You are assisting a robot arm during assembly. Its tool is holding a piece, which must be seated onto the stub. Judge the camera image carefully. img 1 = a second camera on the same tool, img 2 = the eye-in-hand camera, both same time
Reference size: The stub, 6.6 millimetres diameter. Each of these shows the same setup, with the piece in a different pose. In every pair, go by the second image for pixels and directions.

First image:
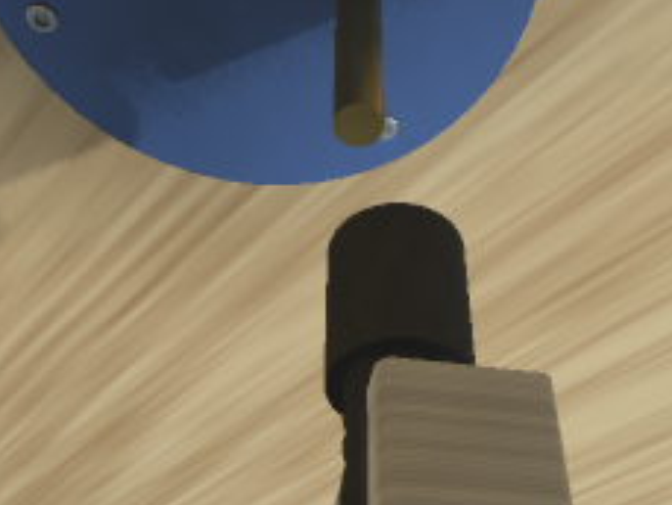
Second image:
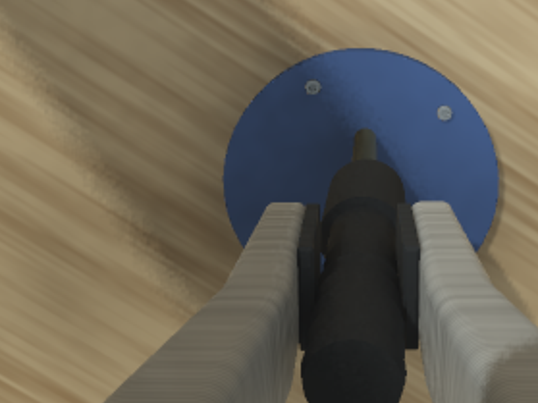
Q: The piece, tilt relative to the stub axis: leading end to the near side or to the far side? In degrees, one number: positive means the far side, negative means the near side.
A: 0

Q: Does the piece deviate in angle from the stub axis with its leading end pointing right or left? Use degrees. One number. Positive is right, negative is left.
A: 1

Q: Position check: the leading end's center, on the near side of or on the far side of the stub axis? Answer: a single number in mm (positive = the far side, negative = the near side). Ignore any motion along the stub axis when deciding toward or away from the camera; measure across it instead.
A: -4.6

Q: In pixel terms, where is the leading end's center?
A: (366, 194)

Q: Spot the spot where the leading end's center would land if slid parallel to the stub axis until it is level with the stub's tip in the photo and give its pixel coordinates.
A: (367, 160)

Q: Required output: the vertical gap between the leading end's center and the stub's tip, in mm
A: 21.1 mm

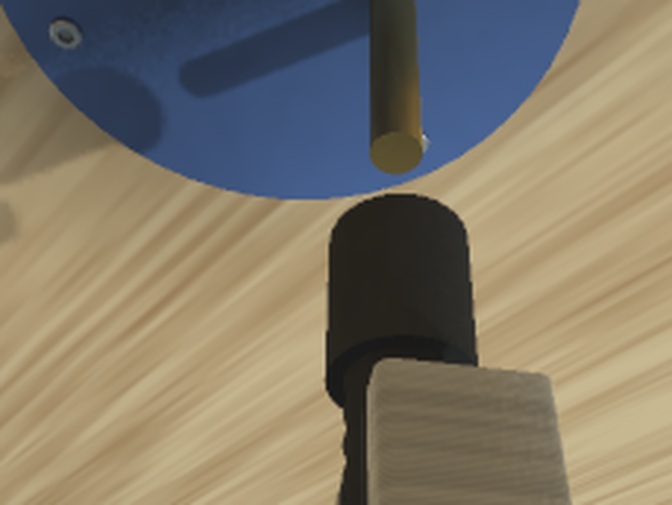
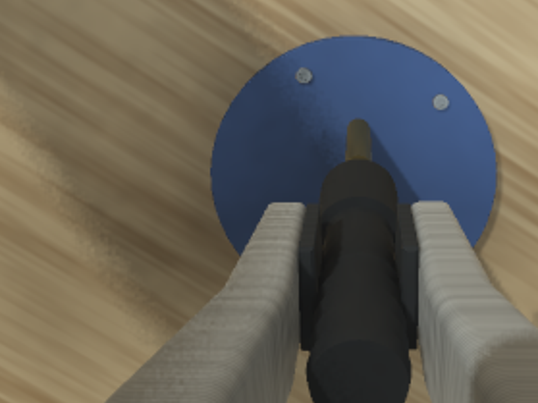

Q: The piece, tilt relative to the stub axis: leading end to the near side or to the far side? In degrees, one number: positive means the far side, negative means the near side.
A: 0

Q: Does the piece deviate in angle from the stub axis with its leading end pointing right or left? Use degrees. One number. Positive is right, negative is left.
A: 0

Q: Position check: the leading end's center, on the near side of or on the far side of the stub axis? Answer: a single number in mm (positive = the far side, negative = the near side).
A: 0.0

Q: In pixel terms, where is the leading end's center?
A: (358, 194)

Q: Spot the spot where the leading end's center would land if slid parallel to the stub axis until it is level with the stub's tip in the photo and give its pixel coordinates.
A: (358, 169)

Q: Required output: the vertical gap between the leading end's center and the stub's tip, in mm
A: 15.3 mm

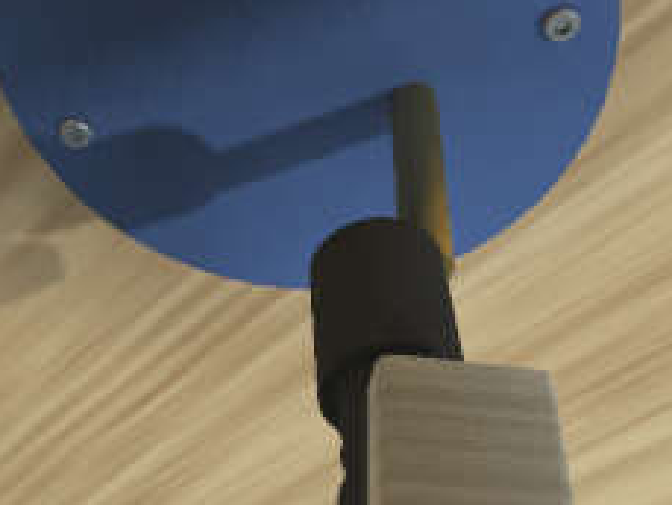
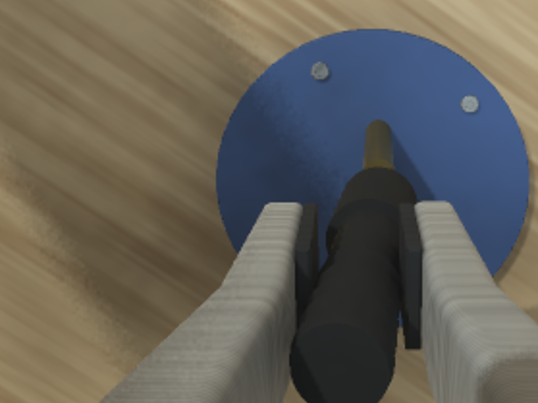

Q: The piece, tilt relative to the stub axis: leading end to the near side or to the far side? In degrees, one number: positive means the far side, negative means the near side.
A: 3

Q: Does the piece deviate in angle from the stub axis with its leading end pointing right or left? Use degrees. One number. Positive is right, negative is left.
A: 5

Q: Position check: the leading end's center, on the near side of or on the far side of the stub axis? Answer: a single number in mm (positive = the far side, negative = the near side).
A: 6.1

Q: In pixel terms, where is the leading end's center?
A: (379, 203)

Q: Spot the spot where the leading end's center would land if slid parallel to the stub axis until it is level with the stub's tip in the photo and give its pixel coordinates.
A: (379, 201)

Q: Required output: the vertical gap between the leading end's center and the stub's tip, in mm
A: 0.9 mm

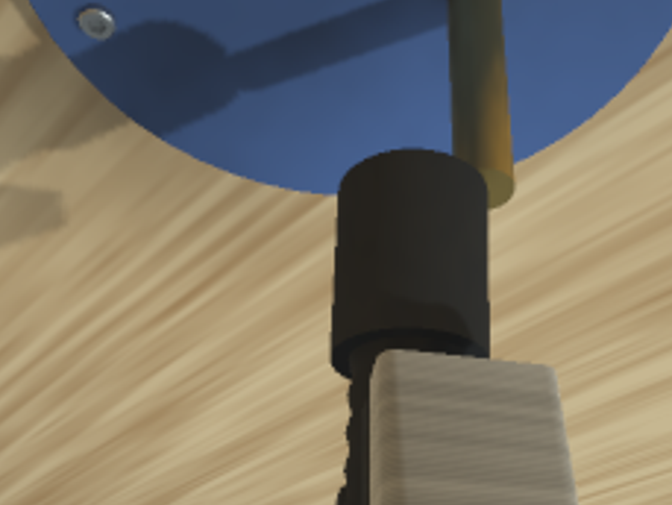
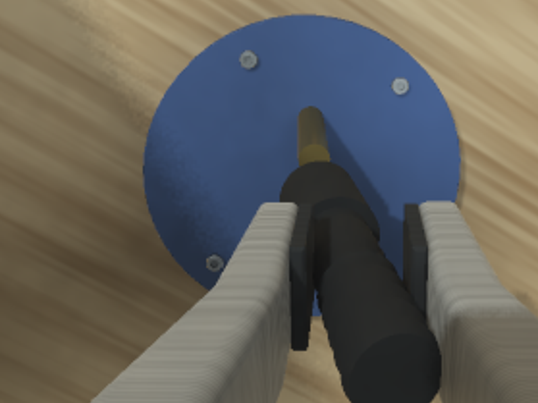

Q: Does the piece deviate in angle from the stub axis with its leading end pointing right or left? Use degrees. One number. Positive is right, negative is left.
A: -8

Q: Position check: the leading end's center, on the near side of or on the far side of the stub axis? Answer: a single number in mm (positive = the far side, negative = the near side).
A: 7.8

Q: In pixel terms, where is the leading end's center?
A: (317, 197)

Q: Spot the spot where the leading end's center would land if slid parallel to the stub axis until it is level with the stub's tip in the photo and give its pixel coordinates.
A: (317, 194)

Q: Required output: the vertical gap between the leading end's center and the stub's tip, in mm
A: 1.2 mm
